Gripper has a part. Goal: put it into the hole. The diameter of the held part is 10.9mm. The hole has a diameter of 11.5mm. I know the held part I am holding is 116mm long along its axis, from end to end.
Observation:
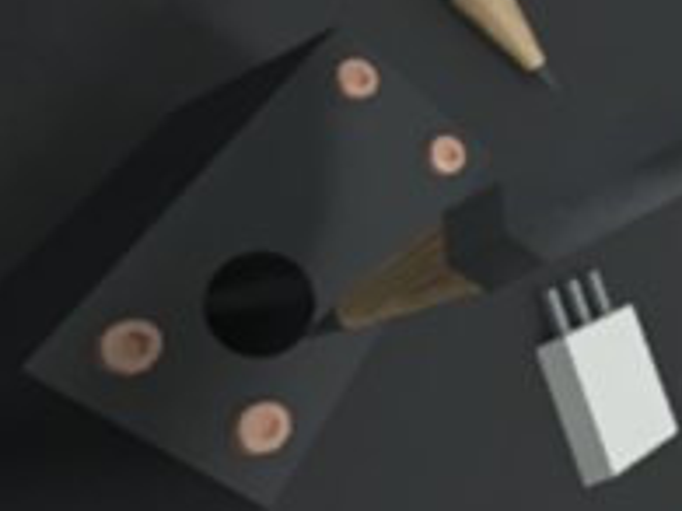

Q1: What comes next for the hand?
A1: Swing the part's tail end 4° down in the image and 3° closer to the camera, pivoting on its leading end. Move the part 5.0 mm up in the image and 0.7 mm closer to the camera. Then push it straight in.
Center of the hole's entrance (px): [262, 303]
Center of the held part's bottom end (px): [308, 334]
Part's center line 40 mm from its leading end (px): [611, 175]
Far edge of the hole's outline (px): [311, 282]
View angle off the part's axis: 41°
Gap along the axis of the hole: 3.1 mm
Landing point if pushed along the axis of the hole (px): [286, 343]
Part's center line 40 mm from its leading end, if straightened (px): [608, 204]
